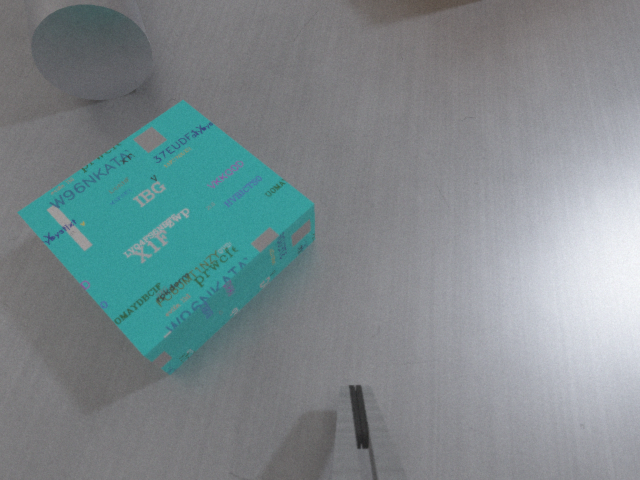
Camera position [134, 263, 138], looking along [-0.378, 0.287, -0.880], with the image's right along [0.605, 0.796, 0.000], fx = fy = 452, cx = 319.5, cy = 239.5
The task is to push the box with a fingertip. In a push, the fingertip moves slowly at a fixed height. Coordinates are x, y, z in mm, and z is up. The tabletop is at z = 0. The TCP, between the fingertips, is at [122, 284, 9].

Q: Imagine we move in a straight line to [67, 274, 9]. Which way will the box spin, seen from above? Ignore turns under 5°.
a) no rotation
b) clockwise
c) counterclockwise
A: a

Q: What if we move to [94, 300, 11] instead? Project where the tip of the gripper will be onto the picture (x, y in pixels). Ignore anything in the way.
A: [339, 281]
